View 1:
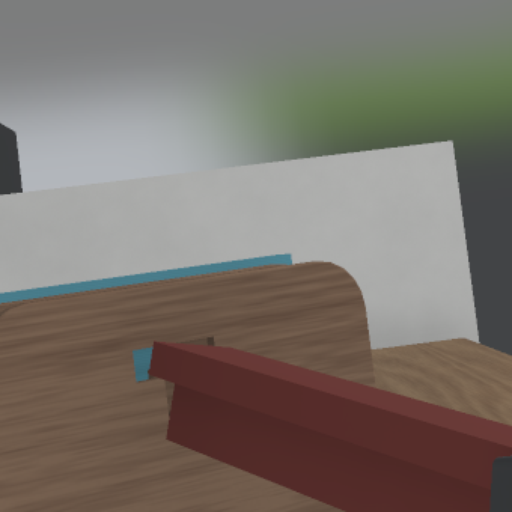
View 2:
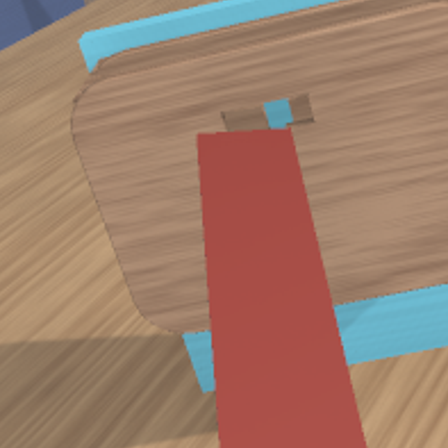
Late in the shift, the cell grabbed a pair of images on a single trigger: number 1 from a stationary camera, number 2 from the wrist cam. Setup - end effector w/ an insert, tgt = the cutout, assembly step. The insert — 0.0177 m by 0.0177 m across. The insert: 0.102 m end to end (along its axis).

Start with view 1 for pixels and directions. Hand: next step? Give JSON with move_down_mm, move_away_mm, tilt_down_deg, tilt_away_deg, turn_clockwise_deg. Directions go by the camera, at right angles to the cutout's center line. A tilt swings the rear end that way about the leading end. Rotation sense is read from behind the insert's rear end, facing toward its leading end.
{"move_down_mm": -0.2, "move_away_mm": 5.4, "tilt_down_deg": -8, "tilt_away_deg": -8, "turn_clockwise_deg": -13}
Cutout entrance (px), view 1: (179, 389)
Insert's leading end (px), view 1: (182, 390)
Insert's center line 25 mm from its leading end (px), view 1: (264, 418)
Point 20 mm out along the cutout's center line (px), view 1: (229, 394)
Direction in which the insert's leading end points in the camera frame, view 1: [-0.61, -0.05, 0.79]
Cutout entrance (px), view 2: (274, 143)
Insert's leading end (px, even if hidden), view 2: (244, 167)
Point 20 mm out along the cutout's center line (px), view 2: (270, 186)
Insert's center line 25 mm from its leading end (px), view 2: (256, 244)
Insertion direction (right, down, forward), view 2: [0.00, -0.44, 0.90]
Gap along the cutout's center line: 11.5 mm
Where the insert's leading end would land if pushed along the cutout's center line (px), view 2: (248, 143)
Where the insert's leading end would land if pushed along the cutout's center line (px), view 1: (154, 387)
